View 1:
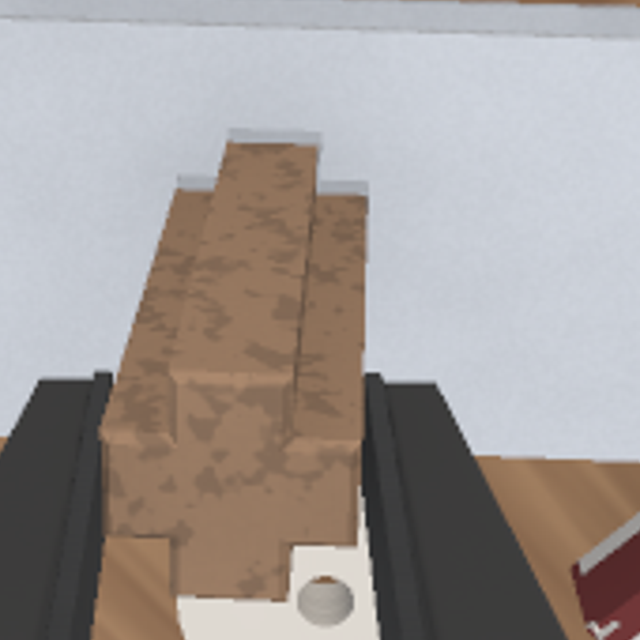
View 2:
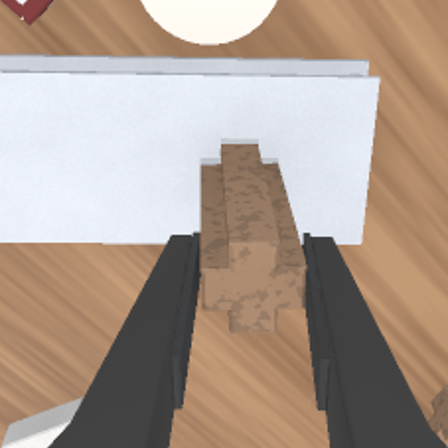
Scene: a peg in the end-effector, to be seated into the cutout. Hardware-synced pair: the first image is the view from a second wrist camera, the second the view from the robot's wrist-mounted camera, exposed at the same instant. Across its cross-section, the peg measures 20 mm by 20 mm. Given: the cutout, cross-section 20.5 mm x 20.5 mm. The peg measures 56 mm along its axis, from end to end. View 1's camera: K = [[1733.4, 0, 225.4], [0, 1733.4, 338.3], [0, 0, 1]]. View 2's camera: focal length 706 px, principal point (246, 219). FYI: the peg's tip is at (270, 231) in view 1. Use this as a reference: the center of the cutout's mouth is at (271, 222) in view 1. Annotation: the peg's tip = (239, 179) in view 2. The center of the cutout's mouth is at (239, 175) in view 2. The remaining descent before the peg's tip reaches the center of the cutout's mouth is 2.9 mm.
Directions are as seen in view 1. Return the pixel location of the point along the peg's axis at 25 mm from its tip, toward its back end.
(255, 329)
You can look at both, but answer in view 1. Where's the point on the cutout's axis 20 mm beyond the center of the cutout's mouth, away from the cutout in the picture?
(267, 288)
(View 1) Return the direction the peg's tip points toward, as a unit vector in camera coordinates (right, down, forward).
[0.08, -0.42, 0.90]
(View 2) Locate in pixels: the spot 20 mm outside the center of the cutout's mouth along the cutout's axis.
(240, 209)
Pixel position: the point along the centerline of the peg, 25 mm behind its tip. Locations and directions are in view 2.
(244, 221)
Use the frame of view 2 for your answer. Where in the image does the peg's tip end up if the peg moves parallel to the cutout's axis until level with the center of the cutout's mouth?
(239, 175)
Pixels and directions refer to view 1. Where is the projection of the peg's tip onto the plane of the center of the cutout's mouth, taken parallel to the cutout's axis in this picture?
(271, 222)
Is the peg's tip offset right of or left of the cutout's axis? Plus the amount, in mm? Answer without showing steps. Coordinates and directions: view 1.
0 mm
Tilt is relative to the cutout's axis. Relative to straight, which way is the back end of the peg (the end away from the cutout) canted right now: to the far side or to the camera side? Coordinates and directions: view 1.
Far side
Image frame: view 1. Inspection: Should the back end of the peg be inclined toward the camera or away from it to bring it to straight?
The back end should be inclined 2° toward the camera.
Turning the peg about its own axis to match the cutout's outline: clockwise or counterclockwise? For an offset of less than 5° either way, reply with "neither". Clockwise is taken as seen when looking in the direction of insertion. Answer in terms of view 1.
neither
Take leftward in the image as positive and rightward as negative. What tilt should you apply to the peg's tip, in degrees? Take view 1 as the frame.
2°
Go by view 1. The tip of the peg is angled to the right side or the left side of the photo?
It is angled to the right side.
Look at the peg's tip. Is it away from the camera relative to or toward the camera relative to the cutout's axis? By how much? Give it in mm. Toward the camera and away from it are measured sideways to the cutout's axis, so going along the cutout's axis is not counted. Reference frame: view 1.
0 mm
